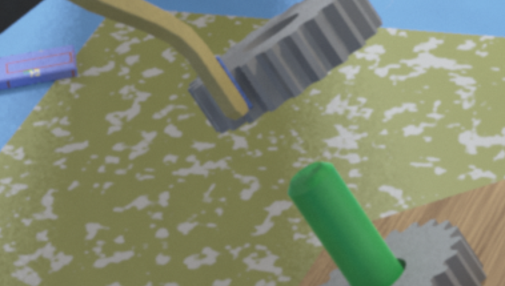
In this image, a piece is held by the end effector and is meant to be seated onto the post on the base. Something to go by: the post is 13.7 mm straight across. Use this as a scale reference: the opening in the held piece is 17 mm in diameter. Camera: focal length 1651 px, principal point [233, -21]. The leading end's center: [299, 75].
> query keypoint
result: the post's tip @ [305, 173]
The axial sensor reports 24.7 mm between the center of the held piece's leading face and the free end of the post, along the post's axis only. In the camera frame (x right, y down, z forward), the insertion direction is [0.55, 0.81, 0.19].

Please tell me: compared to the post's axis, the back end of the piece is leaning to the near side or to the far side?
Far side
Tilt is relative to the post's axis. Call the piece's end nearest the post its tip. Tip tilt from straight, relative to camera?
7° toward the camera.
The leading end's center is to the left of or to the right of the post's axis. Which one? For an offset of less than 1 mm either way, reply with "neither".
Right
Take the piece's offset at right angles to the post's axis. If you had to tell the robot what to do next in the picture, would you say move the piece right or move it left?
I'd say move it left.
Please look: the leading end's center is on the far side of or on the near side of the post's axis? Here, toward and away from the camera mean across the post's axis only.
Near side
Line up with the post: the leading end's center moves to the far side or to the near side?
Far side
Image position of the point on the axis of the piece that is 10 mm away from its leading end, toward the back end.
[276, 42]
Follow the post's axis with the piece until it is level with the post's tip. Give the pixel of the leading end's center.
[352, 155]
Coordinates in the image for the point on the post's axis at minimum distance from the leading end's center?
[252, 95]
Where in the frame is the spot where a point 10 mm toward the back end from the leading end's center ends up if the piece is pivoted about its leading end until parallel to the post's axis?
[277, 42]
